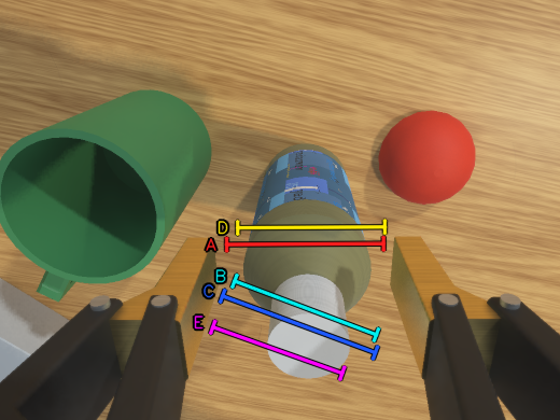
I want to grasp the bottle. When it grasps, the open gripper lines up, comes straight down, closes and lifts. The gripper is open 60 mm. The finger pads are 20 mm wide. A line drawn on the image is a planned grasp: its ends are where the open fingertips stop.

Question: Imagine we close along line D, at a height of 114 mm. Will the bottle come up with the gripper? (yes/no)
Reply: no
